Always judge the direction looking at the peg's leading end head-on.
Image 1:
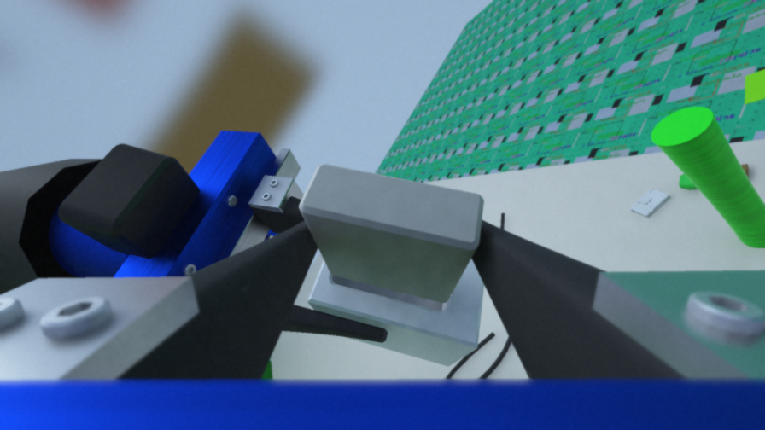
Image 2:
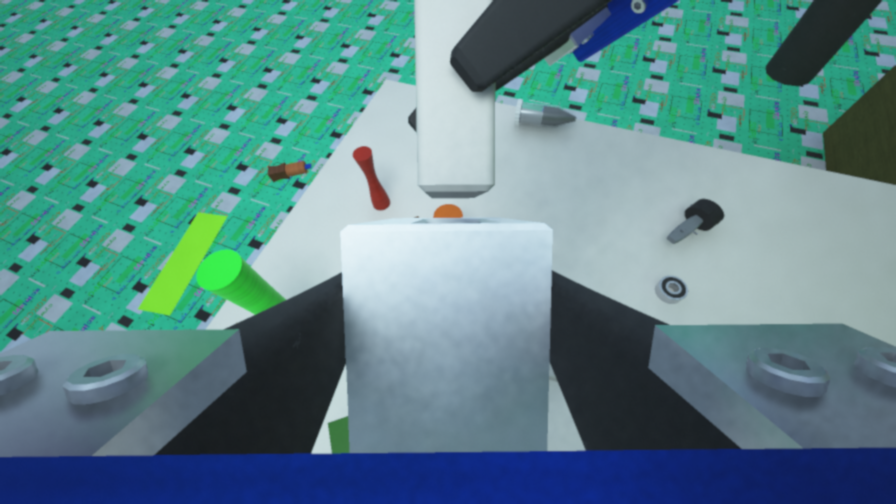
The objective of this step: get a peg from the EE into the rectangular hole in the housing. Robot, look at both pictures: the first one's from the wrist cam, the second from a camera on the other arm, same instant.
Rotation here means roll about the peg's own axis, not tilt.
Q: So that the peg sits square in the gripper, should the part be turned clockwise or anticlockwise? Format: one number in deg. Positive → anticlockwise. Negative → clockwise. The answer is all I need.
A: -15
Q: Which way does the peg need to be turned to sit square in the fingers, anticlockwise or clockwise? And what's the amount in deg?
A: Clockwise, 15°
